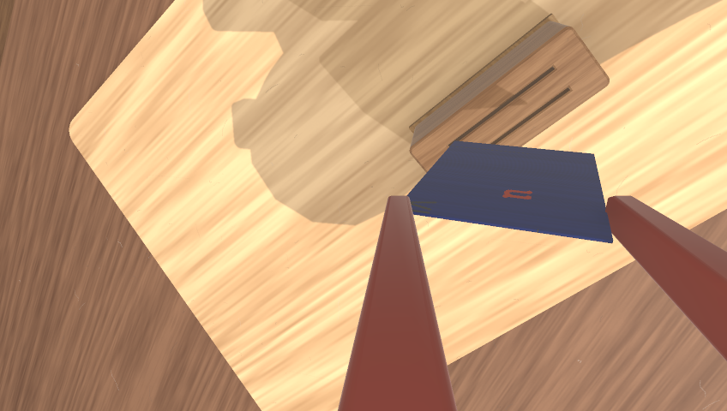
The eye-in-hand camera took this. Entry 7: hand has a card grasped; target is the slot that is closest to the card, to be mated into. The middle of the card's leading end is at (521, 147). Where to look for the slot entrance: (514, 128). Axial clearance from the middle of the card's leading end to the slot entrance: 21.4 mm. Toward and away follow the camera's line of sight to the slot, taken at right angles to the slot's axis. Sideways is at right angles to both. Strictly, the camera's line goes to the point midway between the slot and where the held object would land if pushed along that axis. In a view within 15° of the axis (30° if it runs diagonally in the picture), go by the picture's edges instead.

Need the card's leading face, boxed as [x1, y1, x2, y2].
[457, 140, 590, 155]
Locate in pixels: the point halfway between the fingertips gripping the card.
(507, 209)
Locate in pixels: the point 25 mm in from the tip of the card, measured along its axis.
(516, 163)
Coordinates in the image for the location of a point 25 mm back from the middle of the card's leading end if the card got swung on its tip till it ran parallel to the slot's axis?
(530, 167)
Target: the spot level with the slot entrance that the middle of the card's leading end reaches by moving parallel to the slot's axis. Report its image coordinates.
(515, 134)
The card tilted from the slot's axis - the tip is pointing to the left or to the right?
Right
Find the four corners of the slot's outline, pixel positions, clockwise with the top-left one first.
(464, 163), (566, 88), (568, 91), (466, 165)
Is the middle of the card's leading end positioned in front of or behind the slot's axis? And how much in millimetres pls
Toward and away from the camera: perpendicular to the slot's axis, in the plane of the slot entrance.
2.4 mm behind
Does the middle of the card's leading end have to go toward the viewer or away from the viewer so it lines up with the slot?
Toward
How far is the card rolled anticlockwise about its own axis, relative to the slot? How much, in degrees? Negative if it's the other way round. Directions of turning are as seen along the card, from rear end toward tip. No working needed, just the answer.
-41
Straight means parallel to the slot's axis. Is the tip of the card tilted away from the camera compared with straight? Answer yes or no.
yes
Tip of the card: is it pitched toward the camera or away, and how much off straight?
Away, 8°
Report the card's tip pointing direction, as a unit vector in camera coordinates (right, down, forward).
[0.35, -0.32, 0.88]
